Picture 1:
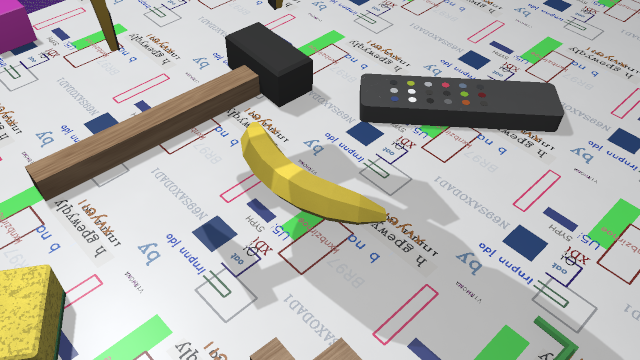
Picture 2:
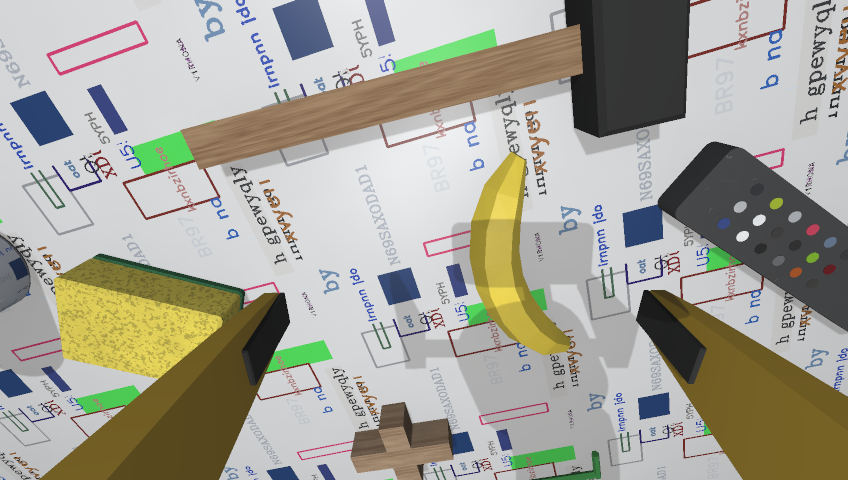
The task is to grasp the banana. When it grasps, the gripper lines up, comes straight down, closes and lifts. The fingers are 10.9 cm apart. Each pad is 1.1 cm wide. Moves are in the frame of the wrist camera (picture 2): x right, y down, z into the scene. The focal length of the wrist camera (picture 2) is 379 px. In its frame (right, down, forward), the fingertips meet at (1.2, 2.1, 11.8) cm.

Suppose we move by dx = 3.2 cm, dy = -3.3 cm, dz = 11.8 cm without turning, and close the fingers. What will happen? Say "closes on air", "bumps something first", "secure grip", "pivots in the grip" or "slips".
secure grip
